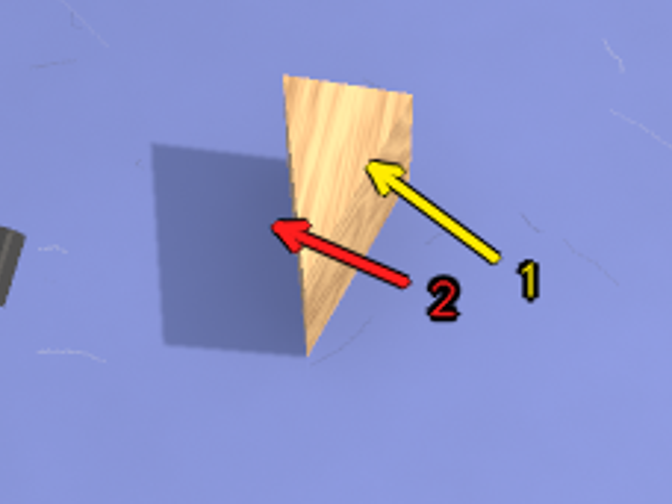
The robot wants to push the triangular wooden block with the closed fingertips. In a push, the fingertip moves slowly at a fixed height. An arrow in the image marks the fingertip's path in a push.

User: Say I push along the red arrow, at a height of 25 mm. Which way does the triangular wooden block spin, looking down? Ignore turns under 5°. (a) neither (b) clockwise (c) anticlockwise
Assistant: b

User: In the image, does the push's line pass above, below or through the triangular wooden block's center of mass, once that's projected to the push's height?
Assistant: Below it

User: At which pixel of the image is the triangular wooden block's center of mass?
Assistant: [334, 189]
